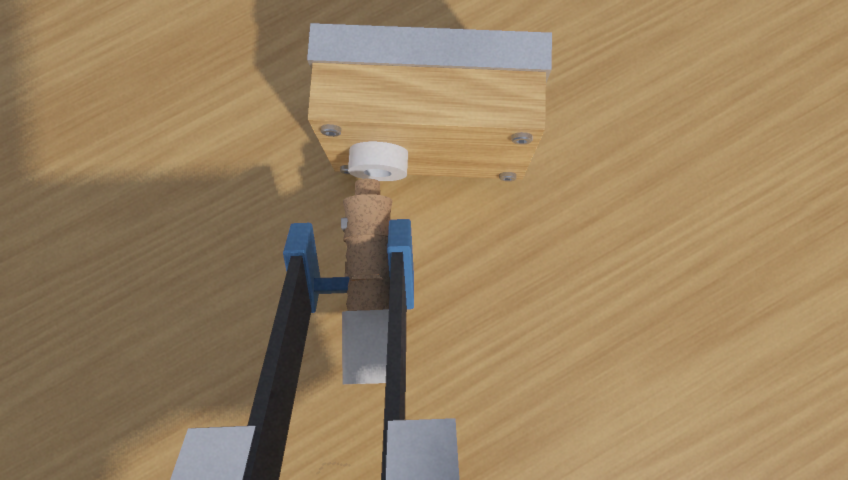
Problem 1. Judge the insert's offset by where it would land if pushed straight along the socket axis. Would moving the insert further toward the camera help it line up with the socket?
No
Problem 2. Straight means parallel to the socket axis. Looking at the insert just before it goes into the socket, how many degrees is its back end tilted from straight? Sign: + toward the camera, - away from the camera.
+2°
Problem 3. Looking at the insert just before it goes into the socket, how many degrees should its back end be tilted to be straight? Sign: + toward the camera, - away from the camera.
-2°
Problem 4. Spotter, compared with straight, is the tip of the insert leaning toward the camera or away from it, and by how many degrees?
Away from the camera, 2°
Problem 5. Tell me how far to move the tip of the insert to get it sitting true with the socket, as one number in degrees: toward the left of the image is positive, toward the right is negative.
-5°
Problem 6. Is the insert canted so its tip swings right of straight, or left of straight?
Left
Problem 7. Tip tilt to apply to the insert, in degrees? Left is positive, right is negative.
-5°
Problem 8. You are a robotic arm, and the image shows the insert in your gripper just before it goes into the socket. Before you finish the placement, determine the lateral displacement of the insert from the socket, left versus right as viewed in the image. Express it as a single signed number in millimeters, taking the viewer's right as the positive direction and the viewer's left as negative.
-2.8 mm
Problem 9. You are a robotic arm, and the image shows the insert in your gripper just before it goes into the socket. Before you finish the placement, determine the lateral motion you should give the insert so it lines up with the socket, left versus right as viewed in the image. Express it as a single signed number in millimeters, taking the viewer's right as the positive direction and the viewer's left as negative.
+2.8 mm
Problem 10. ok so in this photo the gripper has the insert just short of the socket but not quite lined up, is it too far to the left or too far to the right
too far to the left
